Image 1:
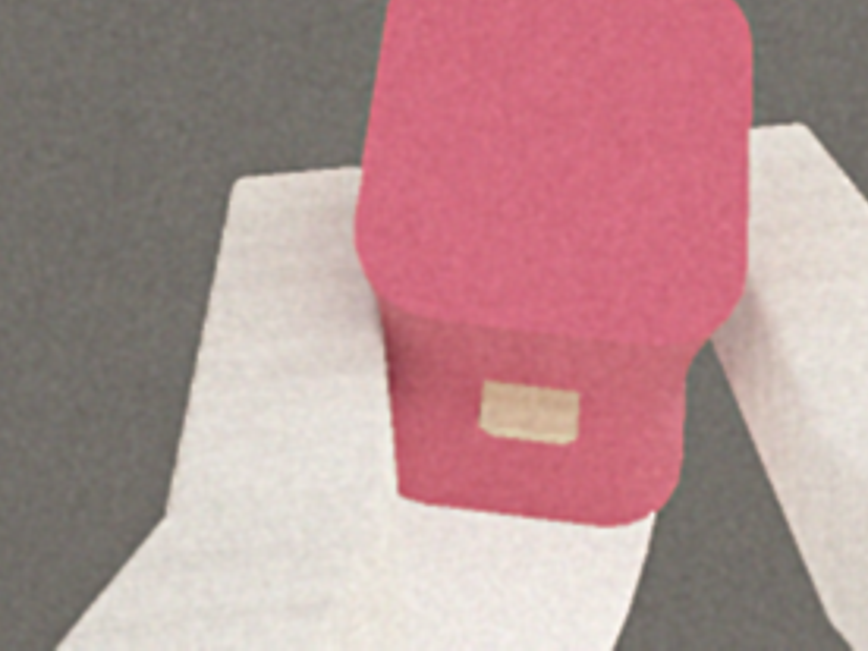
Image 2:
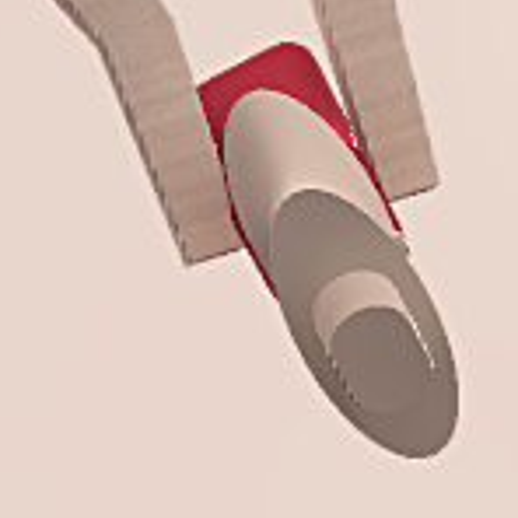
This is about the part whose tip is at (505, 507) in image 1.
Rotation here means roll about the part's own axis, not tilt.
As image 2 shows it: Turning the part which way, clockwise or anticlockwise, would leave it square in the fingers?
Clockwise
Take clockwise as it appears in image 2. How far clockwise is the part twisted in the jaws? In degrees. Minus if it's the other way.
-13
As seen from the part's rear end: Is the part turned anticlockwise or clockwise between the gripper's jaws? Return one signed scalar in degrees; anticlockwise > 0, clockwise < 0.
-13
